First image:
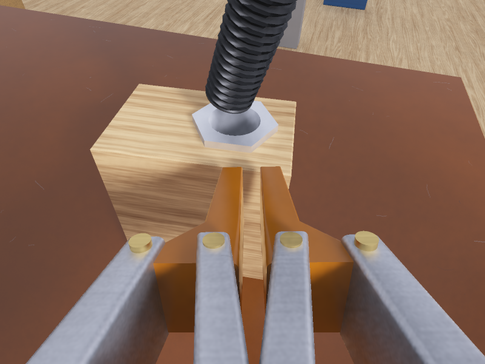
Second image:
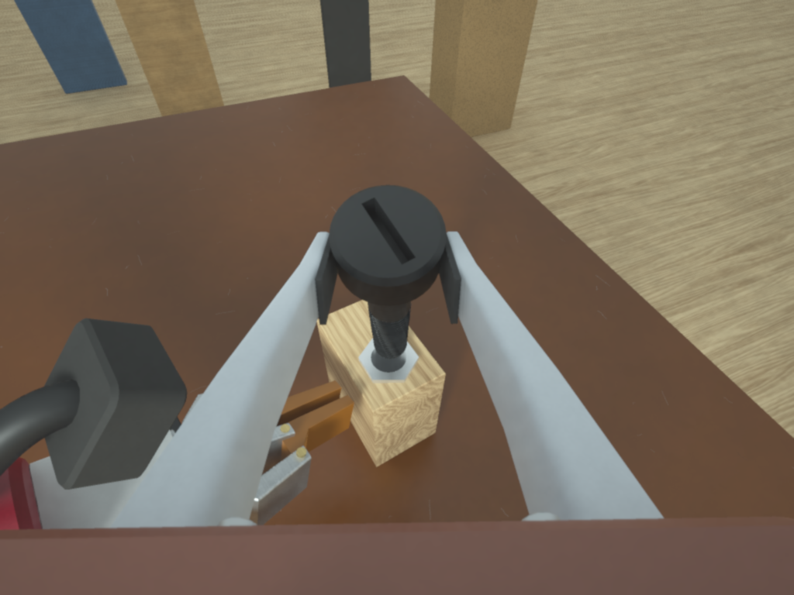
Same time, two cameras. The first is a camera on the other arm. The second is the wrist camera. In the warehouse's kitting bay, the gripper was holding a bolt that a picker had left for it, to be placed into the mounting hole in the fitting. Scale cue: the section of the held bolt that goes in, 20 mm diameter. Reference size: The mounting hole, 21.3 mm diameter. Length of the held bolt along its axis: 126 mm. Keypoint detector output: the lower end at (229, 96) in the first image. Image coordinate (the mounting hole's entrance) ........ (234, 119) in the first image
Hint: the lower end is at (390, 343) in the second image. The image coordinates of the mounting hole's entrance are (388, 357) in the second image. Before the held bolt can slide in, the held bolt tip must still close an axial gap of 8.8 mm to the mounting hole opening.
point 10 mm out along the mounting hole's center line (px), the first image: (235, 97)
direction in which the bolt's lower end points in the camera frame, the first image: [-0.28, 0.49, 0.82]
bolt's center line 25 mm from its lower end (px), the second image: (390, 329)
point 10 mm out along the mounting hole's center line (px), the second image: (388, 347)
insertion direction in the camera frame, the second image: [-0.01, 0.66, 0.75]
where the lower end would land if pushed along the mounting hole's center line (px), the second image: (390, 351)
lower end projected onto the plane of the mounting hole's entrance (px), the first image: (229, 114)

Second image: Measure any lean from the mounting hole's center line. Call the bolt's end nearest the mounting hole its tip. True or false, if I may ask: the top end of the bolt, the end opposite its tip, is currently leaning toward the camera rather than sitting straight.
True

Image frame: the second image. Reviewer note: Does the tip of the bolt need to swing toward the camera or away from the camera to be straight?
The tip needs to swing 19° toward the camera.

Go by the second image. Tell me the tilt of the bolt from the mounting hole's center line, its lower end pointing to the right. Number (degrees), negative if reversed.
0

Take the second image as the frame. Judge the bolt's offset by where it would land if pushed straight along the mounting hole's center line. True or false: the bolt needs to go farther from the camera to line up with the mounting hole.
False

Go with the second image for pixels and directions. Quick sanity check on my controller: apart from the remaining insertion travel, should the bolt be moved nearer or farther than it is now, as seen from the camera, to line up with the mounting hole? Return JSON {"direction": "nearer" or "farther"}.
{"direction": "nearer"}

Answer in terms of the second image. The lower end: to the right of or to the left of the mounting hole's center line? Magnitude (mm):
right, 1.1 mm

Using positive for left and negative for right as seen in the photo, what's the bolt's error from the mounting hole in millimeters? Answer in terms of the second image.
-1.1 mm

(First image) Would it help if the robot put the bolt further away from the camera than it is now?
No
